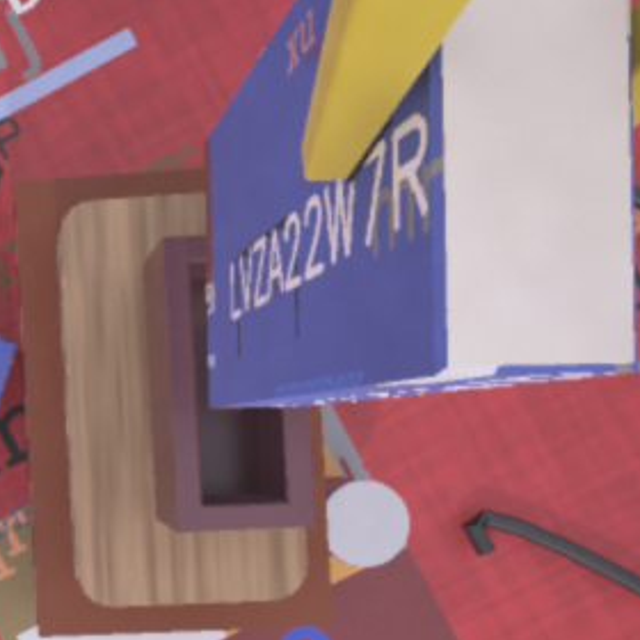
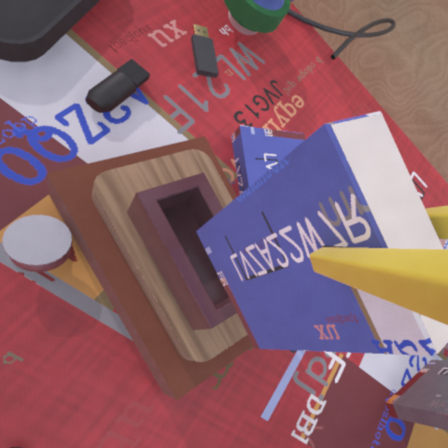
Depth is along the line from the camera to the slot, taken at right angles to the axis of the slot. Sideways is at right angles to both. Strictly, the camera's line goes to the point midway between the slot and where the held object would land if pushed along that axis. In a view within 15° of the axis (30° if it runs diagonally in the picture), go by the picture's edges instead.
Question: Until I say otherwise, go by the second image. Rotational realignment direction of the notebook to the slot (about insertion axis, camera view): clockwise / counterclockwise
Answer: counterclockwise
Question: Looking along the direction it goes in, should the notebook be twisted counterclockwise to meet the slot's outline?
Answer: Yes.
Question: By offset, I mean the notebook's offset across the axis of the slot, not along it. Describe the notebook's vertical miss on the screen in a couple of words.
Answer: Too far down
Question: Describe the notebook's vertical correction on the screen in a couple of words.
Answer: Move it up
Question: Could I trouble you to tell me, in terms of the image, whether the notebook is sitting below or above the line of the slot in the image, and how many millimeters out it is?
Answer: Below, 25.0 mm
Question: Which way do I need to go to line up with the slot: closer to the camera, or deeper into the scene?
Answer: Closer to the camera.
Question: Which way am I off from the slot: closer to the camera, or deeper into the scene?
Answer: Deeper into the scene.
